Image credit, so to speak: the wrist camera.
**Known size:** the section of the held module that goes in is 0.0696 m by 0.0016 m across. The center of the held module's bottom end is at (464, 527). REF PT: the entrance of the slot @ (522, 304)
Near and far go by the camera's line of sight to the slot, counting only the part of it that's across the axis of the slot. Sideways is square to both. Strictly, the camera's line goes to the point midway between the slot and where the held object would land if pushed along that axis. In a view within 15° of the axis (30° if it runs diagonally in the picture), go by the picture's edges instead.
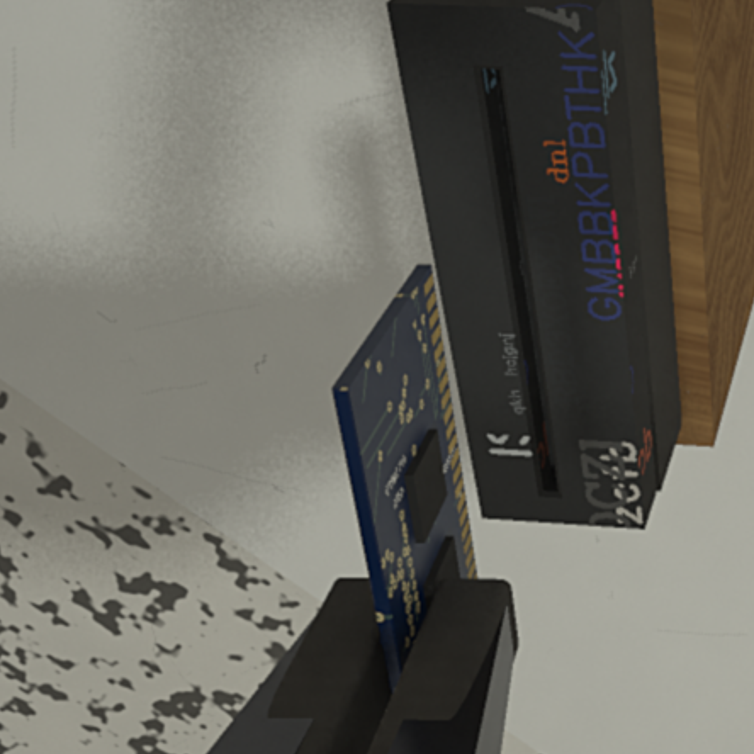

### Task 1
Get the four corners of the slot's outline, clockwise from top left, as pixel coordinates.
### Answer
(479, 74), (498, 74), (557, 492), (541, 491)
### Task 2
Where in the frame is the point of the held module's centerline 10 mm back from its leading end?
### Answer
(444, 574)
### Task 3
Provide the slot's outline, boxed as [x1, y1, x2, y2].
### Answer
[479, 74, 557, 492]
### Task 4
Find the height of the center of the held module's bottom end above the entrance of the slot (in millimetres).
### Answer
45.4
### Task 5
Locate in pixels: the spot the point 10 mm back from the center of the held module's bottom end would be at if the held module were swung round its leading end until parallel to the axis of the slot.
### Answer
(438, 581)
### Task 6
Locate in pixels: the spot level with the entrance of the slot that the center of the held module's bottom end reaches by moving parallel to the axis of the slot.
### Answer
(556, 337)
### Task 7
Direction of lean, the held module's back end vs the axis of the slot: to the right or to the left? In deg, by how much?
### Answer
1 degree right
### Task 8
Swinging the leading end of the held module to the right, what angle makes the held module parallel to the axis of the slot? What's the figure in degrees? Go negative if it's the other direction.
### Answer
1
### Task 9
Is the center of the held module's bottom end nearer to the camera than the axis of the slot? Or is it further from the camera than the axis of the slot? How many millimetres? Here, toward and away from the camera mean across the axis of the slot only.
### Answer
2.4 mm further
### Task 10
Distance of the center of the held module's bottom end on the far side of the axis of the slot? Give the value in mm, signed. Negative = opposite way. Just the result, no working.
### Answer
2.4
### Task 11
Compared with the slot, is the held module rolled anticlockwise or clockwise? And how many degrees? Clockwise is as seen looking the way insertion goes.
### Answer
0 degrees
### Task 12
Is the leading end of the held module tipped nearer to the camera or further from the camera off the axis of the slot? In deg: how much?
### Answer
8 degrees further
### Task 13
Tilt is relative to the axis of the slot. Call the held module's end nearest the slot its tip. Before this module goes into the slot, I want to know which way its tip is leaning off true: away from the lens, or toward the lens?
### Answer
Away from the lens
